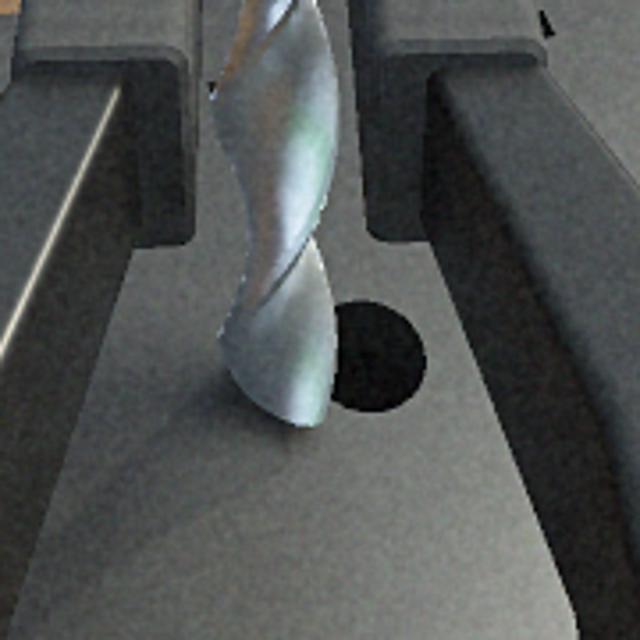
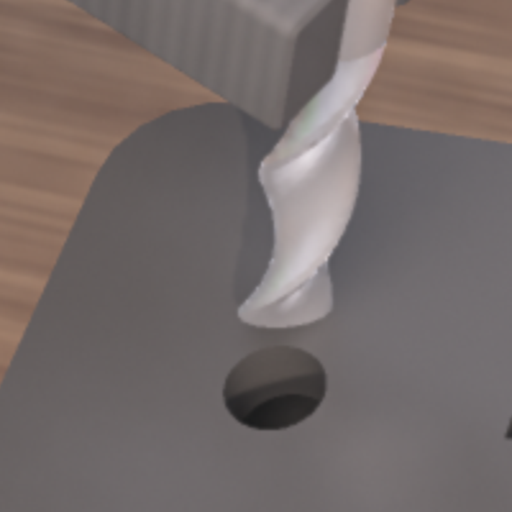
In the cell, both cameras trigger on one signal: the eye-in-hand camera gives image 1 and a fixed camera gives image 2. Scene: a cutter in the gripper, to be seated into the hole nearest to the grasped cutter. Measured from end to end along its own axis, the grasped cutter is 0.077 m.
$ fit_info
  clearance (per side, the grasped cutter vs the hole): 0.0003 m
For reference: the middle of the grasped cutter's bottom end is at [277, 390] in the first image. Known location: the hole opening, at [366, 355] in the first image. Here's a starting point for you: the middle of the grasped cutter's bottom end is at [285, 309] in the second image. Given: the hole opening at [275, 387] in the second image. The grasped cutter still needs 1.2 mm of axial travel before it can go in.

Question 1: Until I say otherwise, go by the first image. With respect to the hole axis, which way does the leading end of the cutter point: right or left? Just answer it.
Right

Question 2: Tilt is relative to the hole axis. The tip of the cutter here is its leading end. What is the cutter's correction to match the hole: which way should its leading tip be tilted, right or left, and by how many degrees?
Left, 9 degrees

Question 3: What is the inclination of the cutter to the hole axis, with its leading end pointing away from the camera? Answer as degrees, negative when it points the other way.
-11

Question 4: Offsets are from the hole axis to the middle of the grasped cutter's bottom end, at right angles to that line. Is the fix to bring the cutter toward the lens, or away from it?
Away from the lens, 6 mm.

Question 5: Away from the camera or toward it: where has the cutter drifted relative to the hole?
Toward it
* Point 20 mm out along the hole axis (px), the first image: [404, 220]
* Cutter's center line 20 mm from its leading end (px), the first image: [275, 202]
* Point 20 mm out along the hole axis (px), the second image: [241, 256]
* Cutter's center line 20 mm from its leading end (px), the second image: [307, 182]
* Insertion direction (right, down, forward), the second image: [0.05, 0.66, 0.75]
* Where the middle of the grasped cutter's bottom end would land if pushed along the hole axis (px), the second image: [287, 316]
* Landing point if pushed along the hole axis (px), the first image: [276, 397]

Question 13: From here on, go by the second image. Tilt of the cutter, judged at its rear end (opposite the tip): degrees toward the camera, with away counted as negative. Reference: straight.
5°
